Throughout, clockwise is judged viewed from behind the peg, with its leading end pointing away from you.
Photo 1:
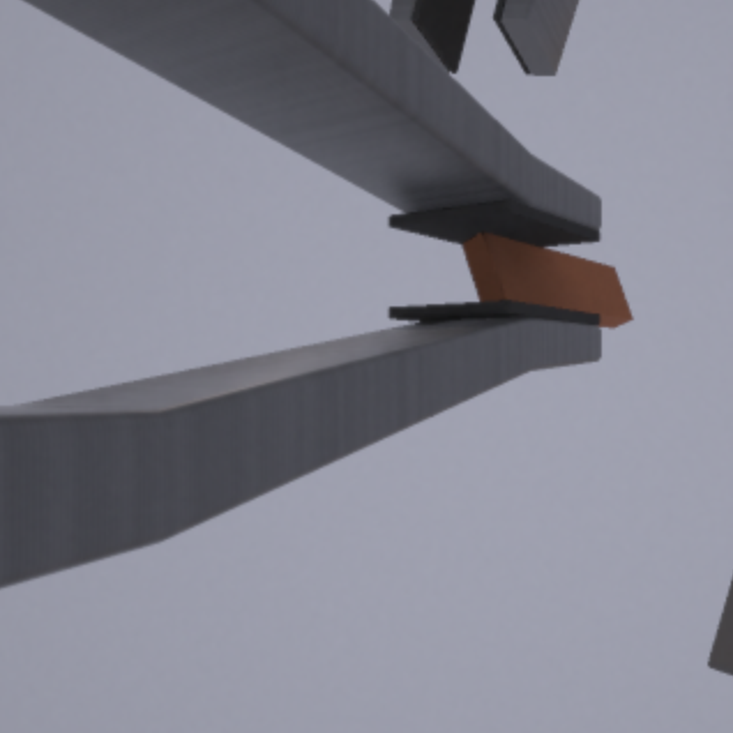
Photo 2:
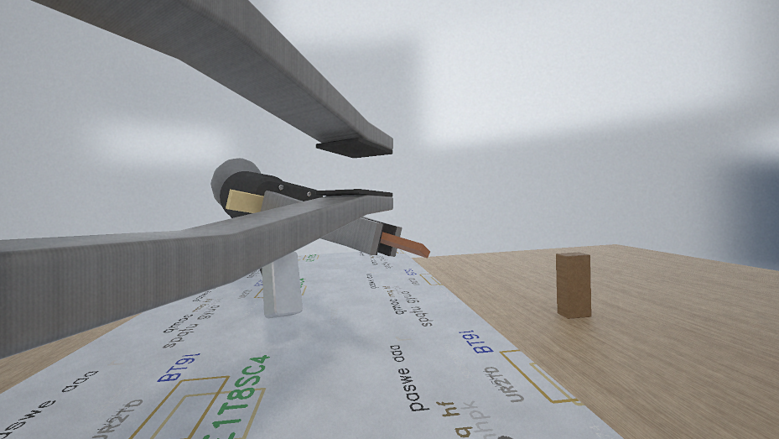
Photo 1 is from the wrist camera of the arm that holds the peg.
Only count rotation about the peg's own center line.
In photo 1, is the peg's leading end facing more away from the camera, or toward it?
Away
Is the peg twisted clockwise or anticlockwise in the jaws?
Anticlockwise
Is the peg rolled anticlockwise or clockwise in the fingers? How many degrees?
Anticlockwise, 21 degrees
